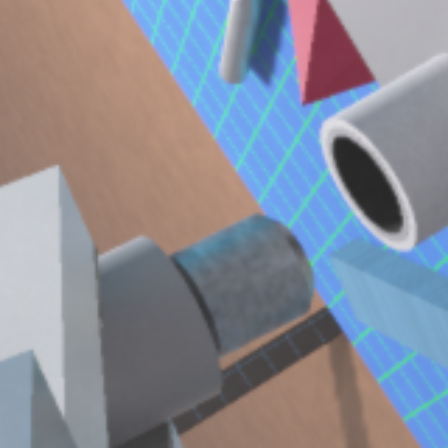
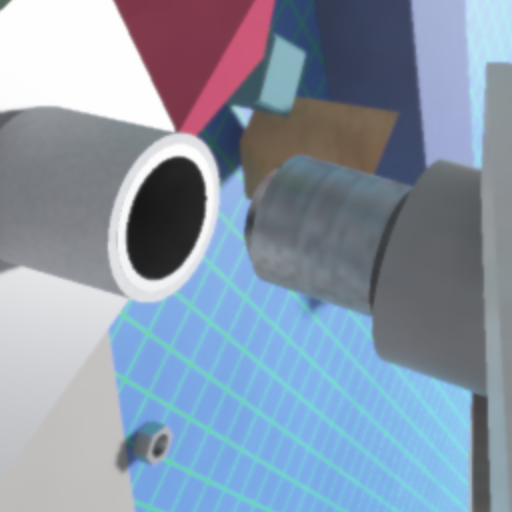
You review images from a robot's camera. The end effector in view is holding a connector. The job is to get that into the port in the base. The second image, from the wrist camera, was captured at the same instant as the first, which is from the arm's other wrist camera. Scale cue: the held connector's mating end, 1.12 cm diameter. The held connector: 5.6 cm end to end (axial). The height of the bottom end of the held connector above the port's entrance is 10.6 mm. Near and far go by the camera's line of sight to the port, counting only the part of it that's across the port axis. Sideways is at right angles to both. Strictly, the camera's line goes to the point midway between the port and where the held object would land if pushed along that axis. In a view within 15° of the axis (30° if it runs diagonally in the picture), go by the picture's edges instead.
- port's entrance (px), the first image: (366, 184)
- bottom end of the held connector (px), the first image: (293, 256)
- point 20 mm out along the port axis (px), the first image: (210, 277)
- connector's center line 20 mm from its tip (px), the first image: (126, 340)
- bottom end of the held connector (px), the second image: (269, 213)
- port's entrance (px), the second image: (168, 218)
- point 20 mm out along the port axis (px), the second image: (365, 269)
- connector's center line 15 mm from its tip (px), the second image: (429, 263)
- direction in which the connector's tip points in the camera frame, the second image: [-0.92, -0.25, 0.29]
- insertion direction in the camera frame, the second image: [-0.92, -0.19, 0.33]
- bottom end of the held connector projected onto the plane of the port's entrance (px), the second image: (167, 188)
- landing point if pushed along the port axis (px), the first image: (374, 207)
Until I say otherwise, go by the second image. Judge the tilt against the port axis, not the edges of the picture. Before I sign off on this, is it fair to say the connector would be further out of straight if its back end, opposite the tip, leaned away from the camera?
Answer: Yes
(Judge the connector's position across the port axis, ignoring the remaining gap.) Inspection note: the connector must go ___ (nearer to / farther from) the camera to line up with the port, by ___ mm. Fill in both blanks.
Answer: Farther from, 1 mm
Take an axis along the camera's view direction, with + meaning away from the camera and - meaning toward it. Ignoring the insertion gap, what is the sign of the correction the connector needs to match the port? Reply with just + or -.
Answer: +
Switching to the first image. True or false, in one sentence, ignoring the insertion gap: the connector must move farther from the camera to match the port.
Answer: False, it must not move farther from the camera.
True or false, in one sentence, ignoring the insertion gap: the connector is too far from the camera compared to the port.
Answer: True, it is too far from the camera.
